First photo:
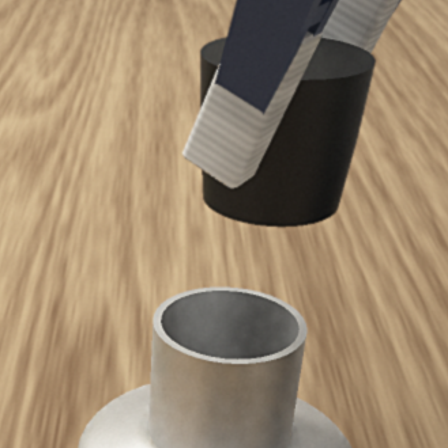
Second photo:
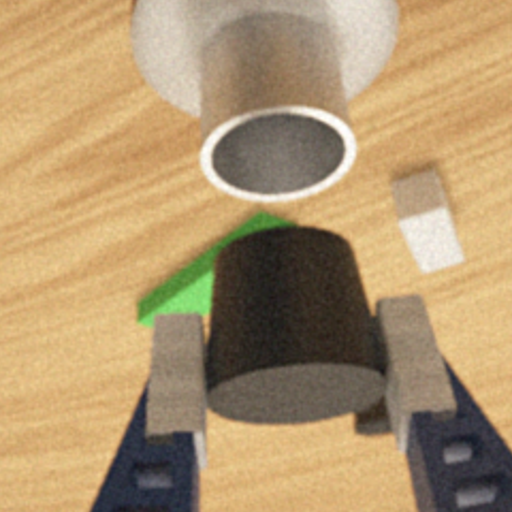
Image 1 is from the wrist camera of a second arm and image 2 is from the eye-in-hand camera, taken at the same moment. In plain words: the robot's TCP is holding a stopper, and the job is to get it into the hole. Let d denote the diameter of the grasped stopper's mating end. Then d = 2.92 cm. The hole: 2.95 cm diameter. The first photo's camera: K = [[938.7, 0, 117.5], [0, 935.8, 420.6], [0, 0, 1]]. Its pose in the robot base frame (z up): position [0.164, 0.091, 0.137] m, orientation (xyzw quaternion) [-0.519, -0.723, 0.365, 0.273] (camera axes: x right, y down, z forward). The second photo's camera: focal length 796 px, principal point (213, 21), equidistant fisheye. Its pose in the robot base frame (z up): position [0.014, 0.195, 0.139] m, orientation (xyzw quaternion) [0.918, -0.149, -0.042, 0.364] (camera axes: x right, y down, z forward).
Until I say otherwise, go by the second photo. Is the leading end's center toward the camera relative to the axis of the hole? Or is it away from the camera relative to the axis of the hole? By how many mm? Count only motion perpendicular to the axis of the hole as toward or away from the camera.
Toward, 5 mm
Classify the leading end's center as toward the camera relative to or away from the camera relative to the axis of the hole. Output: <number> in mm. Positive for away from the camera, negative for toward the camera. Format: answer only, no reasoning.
-5
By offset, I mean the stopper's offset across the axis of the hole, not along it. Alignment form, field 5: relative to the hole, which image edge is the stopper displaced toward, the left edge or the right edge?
Left edge
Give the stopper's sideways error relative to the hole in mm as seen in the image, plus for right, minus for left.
-1 mm
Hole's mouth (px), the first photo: (229, 322)
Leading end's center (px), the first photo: (270, 199)
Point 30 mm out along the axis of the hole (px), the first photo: (242, 189)
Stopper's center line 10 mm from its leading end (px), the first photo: (276, 148)
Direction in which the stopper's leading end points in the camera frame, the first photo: [-0.02, 0.81, 0.58]
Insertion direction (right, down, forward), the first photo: [-0.02, 0.81, 0.58]
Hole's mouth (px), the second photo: (278, 157)
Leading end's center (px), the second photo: (284, 262)
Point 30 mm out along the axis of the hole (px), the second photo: (291, 281)
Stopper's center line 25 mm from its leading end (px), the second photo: (295, 387)
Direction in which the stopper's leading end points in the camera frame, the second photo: [-0.03, -0.68, 0.73]
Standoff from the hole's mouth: 29 mm
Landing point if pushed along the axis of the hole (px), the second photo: (272, 141)
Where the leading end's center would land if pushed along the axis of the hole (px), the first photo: (255, 327)
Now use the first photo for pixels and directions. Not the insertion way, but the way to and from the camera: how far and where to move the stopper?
1 mm farther from the camera
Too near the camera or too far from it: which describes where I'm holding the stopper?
Too near the camera.
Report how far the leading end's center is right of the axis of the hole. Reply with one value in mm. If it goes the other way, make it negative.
5
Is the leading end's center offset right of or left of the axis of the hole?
Right
